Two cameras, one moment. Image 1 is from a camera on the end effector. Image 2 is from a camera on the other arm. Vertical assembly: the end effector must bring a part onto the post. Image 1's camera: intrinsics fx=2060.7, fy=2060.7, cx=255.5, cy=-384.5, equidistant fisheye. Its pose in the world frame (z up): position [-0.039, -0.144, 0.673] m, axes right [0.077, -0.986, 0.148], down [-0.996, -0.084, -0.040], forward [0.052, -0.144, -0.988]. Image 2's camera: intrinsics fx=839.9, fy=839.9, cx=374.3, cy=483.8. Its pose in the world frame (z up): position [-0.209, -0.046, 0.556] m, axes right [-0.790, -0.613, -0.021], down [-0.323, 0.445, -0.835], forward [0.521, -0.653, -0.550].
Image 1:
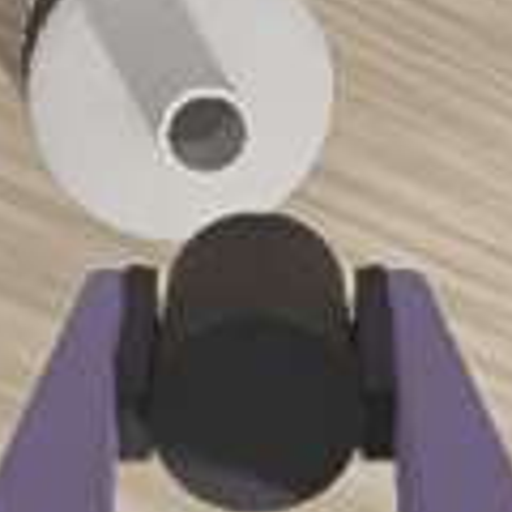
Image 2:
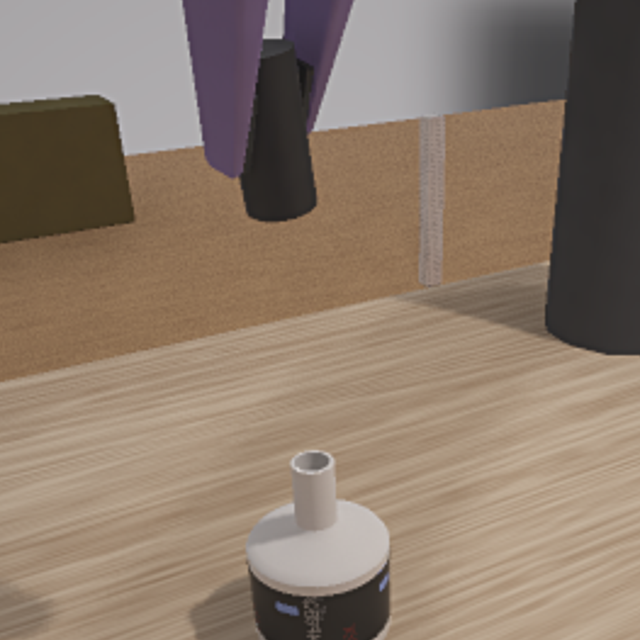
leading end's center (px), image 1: (256, 295)
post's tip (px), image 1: (207, 134)
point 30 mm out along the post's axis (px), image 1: (245, 197)
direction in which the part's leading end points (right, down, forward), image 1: [0.00, 0.04, 1.00]
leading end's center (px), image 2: (282, 207)
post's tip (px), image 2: (312, 461)
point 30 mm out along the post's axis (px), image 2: (304, 350)
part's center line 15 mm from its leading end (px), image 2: (268, 132)
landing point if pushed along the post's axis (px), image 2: (303, 468)
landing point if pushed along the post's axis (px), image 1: (172, 136)

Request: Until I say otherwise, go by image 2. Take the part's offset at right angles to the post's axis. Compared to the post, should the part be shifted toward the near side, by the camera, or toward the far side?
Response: Toward the far side, 3.2 mm.

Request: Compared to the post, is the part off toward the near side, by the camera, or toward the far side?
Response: Toward the near side, 3.2 mm.

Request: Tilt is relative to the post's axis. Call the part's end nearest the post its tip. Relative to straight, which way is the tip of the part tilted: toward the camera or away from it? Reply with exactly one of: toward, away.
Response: away

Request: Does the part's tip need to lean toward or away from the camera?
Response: It needs to lean toward the camera.

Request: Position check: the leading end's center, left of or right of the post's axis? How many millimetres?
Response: 2.4 mm left

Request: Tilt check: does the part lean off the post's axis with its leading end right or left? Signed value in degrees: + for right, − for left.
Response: 5

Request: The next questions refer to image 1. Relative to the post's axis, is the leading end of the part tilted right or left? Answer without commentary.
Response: right
